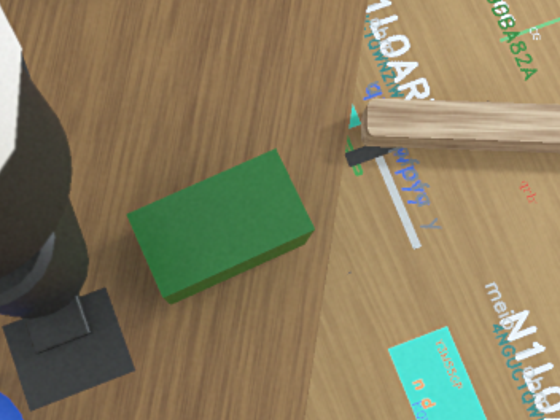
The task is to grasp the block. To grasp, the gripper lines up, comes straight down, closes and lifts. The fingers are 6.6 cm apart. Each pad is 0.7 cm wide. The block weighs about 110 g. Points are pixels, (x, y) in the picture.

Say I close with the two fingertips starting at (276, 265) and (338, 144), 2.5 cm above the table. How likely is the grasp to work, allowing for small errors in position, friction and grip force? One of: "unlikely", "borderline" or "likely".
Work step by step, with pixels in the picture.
Way in: clear.
The fingers overlap it by 1.6 cm from their tips.
They meet a corner or a slope.
That's too steep for friction to hold.
Answer: unlikely
